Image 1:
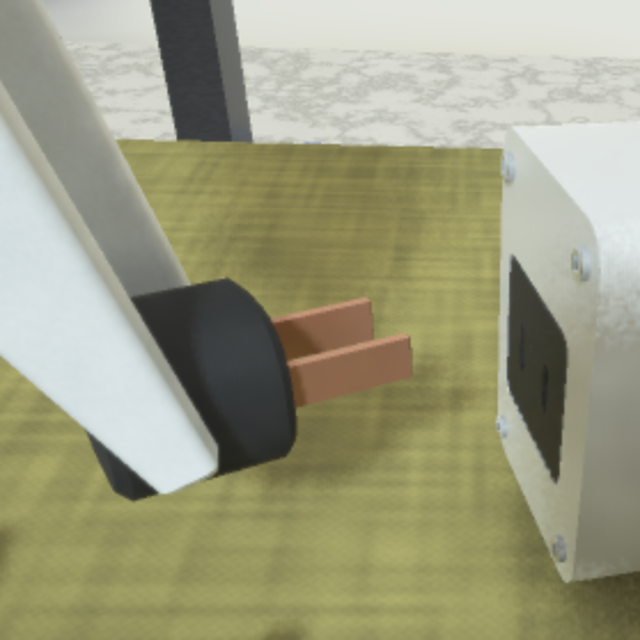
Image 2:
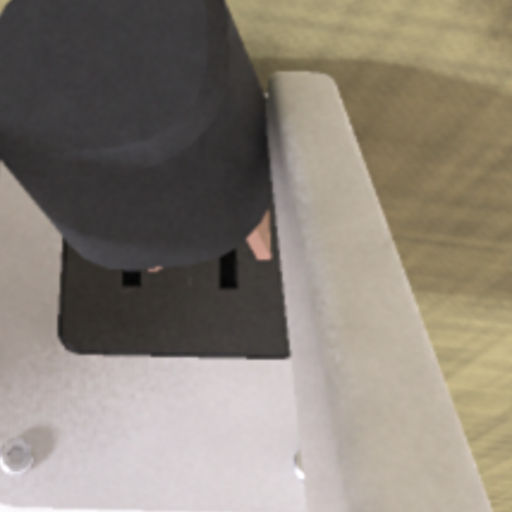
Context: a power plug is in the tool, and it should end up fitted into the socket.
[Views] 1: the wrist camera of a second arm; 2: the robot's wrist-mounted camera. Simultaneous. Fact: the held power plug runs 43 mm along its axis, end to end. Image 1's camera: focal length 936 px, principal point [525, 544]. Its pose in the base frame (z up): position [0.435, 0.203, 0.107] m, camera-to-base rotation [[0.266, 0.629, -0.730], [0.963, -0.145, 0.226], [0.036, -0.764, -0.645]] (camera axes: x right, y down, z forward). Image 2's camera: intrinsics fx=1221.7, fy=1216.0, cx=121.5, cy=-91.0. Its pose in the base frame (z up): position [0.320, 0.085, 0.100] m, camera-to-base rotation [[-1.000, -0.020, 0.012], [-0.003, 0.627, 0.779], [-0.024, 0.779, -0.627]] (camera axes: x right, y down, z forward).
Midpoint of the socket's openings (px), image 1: [533, 367]
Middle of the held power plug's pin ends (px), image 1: [390, 335]
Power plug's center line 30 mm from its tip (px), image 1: [184, 386]
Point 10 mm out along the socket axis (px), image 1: [469, 373]
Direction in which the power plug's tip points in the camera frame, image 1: [0.84, -0.32, 0.43]
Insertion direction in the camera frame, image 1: [0.96, -0.14, 0.23]
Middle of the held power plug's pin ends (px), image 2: [209, 239]
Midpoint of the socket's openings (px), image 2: [179, 261]
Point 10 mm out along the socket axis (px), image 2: [183, 229]
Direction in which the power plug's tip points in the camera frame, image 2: [0.29, 0.60, 0.74]
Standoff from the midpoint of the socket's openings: 21 mm
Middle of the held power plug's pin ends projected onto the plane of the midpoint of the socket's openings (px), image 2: [199, 307]
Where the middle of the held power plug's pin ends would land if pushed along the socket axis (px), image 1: [530, 322]
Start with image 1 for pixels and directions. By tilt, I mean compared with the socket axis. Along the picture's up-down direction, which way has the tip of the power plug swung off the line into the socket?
Upward
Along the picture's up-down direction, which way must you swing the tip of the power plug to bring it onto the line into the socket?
Downward
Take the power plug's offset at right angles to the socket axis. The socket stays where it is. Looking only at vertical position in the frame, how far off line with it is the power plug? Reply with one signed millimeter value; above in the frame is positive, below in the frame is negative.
+7 mm
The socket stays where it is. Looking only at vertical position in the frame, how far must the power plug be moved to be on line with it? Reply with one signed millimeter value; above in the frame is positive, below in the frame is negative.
-7 mm
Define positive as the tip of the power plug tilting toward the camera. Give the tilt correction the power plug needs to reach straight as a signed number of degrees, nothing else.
15
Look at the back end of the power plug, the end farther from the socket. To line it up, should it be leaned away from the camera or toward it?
Away
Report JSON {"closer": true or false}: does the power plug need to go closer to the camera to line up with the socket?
{"closer": false}
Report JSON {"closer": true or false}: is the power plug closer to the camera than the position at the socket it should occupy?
{"closer": true}
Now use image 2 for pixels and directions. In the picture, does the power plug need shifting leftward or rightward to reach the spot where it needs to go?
It needs shifting leftward.
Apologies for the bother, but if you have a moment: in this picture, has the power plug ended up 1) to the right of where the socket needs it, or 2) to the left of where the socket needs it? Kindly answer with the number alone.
1
